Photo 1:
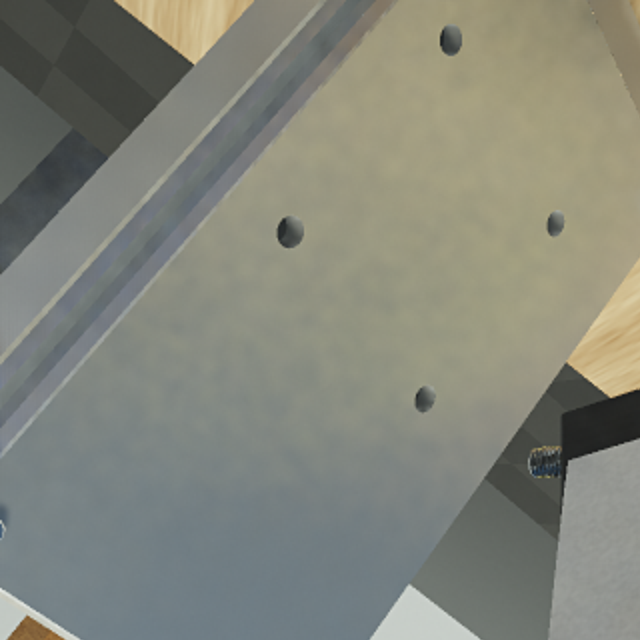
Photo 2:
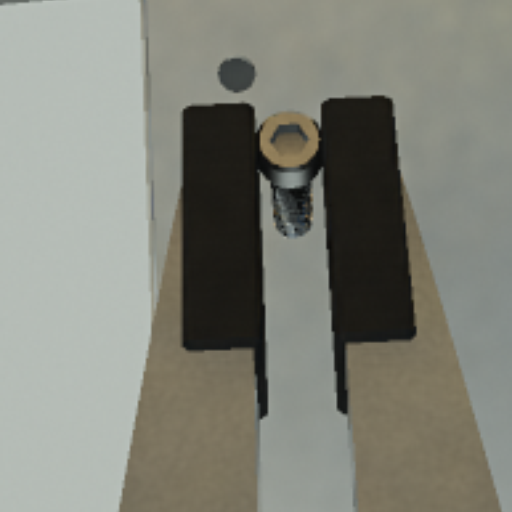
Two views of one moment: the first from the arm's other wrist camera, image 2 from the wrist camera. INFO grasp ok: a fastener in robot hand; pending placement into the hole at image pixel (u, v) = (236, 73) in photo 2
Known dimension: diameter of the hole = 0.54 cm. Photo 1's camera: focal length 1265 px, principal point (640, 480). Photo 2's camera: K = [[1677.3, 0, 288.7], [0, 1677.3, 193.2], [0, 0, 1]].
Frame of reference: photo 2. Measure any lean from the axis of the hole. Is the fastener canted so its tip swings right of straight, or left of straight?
Right

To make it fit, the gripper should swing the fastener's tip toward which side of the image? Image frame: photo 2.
Left

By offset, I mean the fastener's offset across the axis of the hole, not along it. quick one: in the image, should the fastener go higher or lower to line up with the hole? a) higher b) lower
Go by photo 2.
a

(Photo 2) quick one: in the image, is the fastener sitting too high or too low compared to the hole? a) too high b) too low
b

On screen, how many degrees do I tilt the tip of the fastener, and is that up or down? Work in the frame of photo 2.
21°, up

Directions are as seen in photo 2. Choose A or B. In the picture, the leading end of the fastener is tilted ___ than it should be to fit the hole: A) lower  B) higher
A

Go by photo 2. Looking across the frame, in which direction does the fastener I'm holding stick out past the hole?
To the right.

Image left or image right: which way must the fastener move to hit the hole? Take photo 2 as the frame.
Image left
